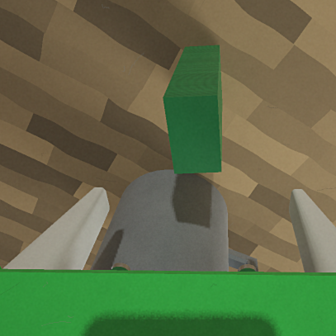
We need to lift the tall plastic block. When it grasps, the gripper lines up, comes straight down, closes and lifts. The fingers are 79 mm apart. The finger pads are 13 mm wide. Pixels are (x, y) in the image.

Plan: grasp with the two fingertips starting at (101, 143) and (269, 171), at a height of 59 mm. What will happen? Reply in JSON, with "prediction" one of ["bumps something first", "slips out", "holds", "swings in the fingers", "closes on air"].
{"prediction": "slips out"}
